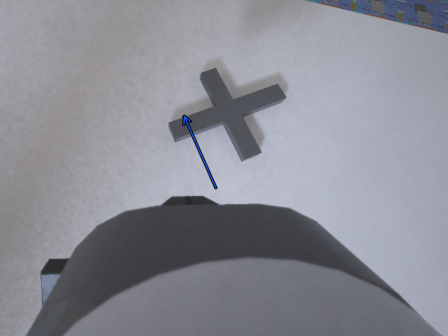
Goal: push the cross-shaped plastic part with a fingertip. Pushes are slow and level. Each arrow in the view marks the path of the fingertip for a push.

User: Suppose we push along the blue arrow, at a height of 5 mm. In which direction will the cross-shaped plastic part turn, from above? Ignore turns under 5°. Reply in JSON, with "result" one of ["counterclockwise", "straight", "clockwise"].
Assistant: {"result": "clockwise"}
